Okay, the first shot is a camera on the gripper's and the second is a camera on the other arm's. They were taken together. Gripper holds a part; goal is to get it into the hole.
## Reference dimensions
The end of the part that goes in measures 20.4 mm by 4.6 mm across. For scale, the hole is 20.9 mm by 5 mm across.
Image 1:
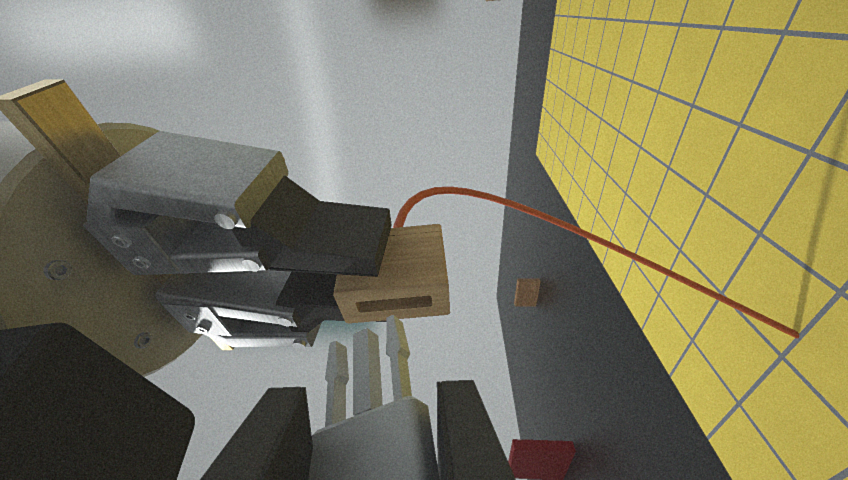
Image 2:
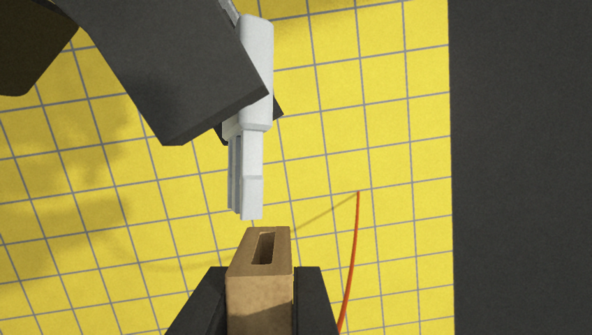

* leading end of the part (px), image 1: x=365, y=333
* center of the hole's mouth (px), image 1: x=394, y=304
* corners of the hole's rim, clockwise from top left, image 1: x=354, y=302, x=431, y=295, x=432, y=306, x=358, y=312
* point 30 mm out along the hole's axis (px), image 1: x=391, y=422
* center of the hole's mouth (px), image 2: x=264, y=245
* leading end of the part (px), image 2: x=242, y=212
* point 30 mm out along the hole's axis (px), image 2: x=262, y=137
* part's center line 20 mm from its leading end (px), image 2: x=243, y=132
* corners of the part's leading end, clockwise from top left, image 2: x=226, y=207, x=243, y=206, x=262, y=218, x=241, y=220
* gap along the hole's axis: 11.3 mm
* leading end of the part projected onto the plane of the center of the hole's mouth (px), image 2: x=243, y=256
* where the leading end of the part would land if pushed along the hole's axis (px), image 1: x=369, y=295
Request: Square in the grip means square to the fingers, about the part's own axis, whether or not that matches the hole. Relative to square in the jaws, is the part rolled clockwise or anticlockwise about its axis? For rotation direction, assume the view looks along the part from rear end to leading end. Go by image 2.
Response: anticlockwise
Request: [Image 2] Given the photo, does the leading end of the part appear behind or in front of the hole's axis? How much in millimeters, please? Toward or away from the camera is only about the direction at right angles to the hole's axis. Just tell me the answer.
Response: in front, 5.3 mm
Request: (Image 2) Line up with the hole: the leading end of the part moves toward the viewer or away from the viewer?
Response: away
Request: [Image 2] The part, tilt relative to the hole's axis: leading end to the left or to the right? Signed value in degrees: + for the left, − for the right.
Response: 2
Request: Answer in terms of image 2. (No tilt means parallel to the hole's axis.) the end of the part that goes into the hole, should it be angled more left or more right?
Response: right
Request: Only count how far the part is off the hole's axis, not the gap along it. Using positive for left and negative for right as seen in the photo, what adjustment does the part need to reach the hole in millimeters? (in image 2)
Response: -5.6 mm
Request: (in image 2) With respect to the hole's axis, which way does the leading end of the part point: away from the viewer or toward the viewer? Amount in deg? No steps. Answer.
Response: toward, 6°
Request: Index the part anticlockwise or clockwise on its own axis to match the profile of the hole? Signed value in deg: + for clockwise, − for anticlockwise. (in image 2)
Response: 23
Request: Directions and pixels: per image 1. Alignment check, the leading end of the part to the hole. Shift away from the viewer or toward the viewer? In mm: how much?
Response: away, 3.5 mm
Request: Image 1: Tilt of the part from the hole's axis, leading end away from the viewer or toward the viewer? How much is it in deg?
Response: 0°
